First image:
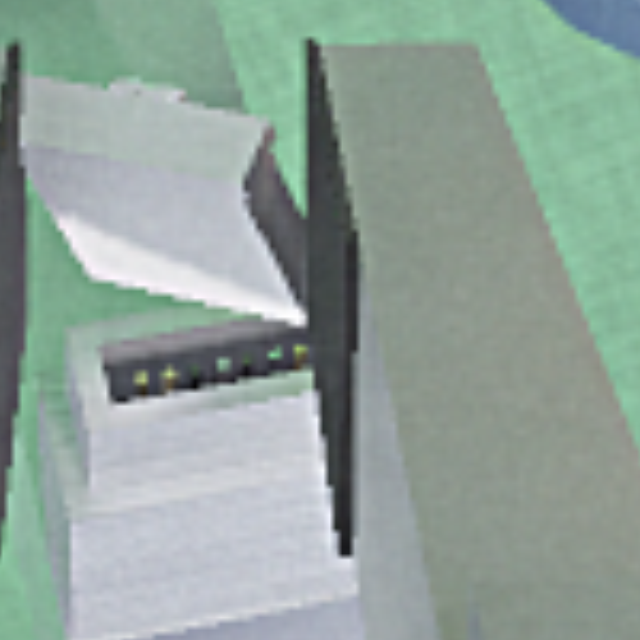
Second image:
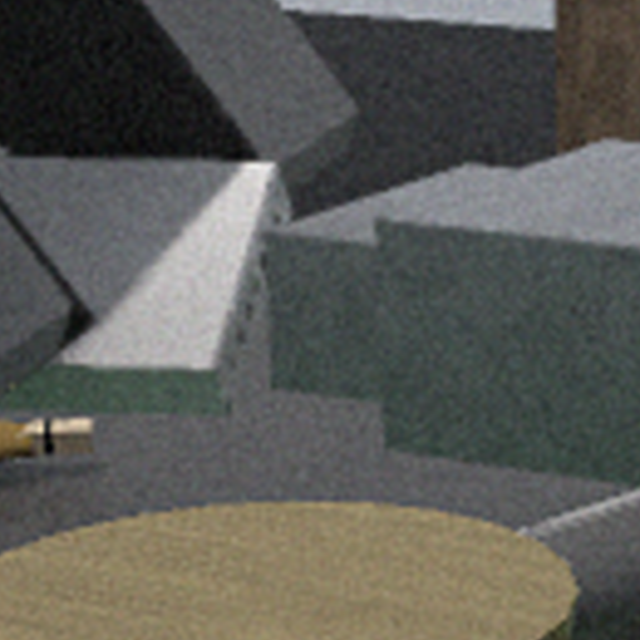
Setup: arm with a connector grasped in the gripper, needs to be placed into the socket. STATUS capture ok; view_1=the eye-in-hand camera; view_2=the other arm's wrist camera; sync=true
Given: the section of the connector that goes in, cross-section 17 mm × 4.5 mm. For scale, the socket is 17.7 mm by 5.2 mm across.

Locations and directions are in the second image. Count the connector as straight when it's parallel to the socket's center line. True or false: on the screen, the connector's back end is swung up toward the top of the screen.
False
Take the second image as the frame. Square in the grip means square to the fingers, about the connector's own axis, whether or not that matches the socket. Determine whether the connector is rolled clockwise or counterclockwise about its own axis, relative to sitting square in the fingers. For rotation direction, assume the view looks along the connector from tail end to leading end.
clockwise
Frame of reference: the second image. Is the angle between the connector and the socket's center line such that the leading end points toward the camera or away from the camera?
away
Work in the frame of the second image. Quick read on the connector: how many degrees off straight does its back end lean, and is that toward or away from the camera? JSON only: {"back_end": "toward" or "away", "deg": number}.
{"back_end": "toward", "deg": 17}
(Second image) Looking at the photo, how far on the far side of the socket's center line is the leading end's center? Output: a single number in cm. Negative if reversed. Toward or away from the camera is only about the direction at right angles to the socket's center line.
0.0
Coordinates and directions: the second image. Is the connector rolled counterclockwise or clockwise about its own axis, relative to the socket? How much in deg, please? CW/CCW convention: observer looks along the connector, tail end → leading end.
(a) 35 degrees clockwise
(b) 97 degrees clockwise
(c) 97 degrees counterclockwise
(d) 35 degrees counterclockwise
a
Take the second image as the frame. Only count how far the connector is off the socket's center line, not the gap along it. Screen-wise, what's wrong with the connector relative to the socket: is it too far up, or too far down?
It's too far down on the screen.
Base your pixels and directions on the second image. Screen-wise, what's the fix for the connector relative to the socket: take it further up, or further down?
Take it further up on the screen.
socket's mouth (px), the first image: [222, 353]
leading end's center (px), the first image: [209, 275]
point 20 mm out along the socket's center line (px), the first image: [231, 196]
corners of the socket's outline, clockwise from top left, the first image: [97, 345], [330, 302], [348, 361], [111, 405]
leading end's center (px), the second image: [256, 286]
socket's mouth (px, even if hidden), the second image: [374, 271]
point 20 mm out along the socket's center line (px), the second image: [109, 239]
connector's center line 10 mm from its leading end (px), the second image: [100, 283]
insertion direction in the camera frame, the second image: [0.91, 0.12, -0.40]
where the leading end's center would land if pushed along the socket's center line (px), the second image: [367, 300]
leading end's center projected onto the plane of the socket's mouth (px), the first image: [206, 336]
